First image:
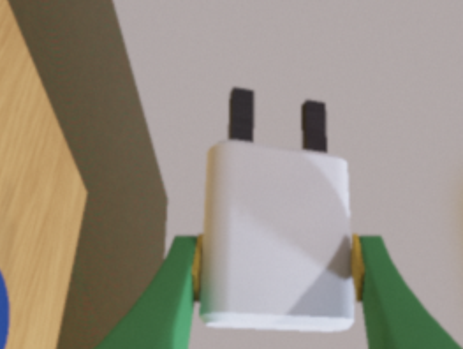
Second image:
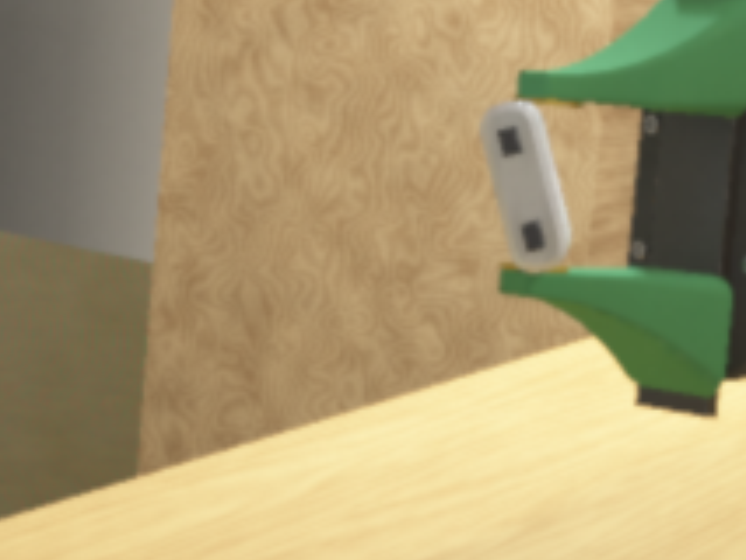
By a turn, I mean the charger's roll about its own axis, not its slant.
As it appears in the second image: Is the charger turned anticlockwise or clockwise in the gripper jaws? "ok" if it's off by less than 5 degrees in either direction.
Anticlockwise
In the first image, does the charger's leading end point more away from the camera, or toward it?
Away
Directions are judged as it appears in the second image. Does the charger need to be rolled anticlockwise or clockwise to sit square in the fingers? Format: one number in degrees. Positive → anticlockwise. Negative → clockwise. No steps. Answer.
-19
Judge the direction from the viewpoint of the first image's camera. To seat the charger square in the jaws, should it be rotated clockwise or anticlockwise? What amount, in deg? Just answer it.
19 degrees anticlockwise
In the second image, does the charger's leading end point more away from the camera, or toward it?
Toward
